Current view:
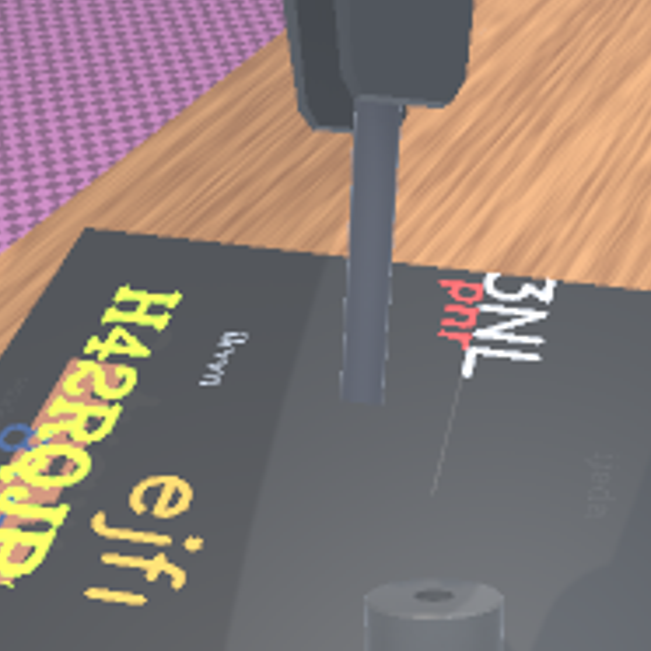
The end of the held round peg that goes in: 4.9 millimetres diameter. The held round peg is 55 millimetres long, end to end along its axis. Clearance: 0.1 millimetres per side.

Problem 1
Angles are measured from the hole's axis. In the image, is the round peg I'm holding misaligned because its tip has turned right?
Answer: No
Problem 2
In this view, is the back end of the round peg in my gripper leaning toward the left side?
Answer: No
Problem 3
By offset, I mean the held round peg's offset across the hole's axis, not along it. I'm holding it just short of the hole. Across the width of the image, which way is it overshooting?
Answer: To the left.
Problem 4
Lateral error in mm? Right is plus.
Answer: -8.1 mm
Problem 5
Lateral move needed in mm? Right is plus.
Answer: 8.1 mm
